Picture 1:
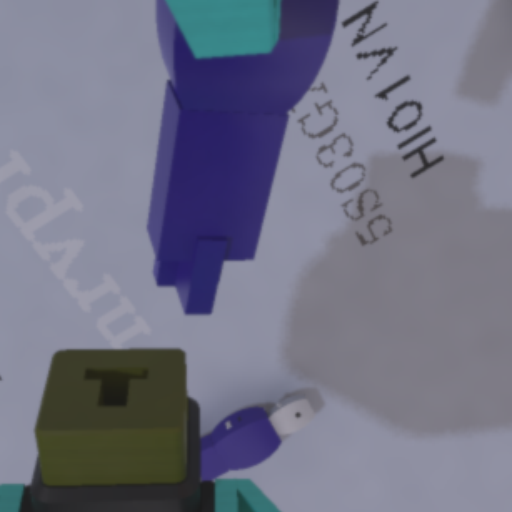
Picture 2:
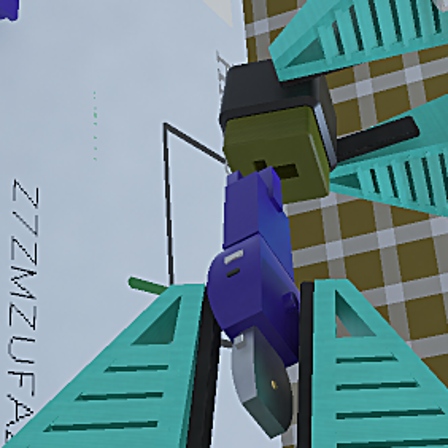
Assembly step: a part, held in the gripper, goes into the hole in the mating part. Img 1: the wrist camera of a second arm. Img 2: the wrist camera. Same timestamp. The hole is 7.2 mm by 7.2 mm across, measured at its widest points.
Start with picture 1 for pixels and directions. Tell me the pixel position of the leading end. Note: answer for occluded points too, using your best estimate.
(190, 294)
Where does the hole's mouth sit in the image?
(114, 386)
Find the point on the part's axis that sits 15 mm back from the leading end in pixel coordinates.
(214, 171)
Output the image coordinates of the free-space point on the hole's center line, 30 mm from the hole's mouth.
(89, 126)
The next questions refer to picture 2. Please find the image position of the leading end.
(256, 181)
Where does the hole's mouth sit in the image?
(277, 173)
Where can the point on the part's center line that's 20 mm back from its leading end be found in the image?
(259, 255)
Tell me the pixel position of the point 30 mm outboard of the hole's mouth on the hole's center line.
(267, 307)
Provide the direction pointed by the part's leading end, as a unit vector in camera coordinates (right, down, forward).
[-0.16, -0.46, 0.87]
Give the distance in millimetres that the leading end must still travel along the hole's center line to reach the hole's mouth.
11.7 mm
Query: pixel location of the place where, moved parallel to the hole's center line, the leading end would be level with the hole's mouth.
(261, 135)
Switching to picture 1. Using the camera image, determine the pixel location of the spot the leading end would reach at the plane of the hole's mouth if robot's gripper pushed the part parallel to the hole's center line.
(193, 383)
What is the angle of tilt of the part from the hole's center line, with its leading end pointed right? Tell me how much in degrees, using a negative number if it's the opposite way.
-9
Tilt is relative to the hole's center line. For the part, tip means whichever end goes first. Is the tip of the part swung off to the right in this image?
No.
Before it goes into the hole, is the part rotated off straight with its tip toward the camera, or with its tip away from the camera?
It's rotated with its tip away from the camera.
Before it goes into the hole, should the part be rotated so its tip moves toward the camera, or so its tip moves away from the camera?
It should be rotated so its tip moves toward the camera.
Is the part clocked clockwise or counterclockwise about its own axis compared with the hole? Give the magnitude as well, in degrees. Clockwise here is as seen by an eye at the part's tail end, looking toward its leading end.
14° counterclockwise
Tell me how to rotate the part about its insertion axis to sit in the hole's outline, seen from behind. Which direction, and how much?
Clockwise, 14 degrees
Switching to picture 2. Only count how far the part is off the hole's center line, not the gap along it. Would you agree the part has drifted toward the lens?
Yes
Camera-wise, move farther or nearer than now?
Farther
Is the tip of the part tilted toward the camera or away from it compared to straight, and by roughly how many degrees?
Away from the camera, 12°
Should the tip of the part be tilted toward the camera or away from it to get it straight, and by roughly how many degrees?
Toward the camera, 12°
